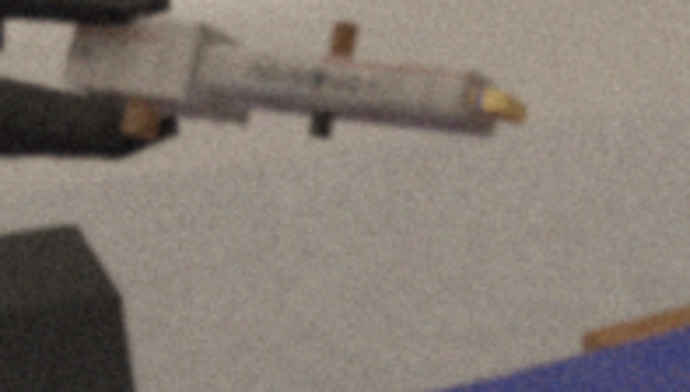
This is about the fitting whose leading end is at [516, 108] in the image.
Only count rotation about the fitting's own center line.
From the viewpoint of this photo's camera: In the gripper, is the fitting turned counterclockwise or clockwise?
Clockwise

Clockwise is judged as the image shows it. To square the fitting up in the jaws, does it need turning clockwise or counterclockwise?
Counterclockwise

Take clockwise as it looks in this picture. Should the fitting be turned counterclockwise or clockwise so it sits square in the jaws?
Counterclockwise
